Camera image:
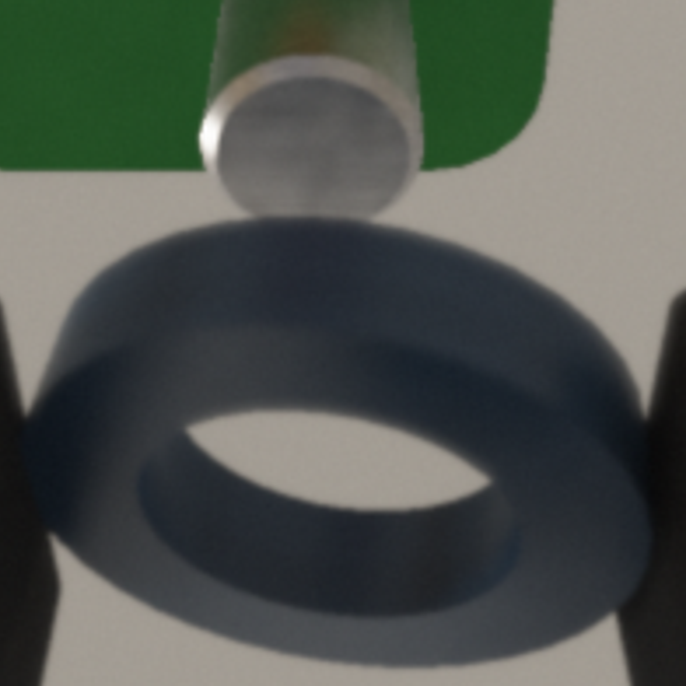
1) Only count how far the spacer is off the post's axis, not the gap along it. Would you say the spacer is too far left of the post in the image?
No

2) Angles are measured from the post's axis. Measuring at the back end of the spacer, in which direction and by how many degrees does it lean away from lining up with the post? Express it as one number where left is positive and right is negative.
+8.0°

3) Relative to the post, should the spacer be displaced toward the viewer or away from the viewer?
Toward the viewer

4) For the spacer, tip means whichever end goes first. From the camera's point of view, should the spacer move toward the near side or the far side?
Toward the near side.

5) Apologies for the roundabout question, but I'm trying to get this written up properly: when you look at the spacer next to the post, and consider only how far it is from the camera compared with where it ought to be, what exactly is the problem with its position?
It's too far from the camera

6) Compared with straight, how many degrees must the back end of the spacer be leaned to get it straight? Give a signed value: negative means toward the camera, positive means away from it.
-7.4°

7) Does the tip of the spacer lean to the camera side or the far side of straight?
It leans to the camera side, by 7.4°.

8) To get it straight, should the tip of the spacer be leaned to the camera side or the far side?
Lean it 7.4° to the far side.
